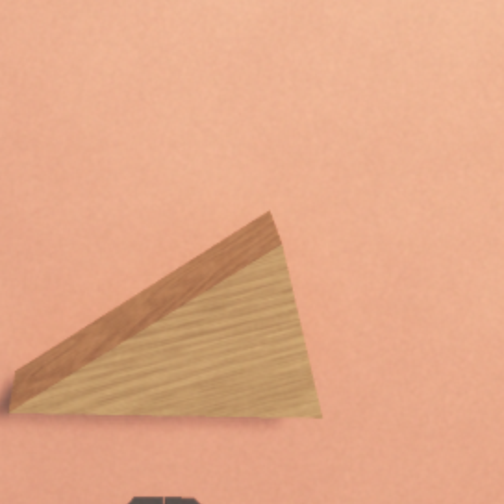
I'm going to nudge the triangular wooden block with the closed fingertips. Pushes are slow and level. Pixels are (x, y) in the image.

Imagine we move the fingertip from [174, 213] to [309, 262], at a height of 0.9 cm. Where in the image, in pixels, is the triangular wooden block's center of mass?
[198, 342]

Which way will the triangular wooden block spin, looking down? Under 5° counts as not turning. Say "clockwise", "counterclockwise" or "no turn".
clockwise
